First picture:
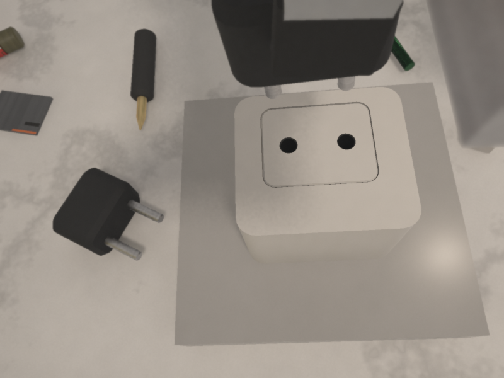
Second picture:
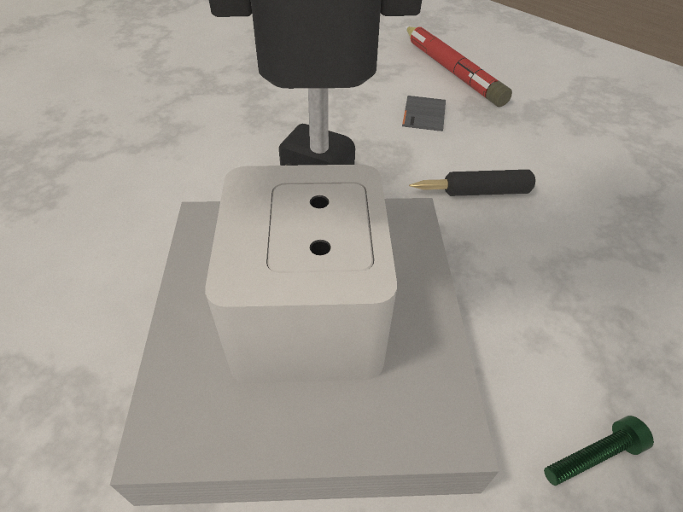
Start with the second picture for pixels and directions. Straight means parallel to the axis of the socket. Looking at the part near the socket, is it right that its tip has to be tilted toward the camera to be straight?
No
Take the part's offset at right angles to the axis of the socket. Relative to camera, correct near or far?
Near
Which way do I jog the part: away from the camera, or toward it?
toward
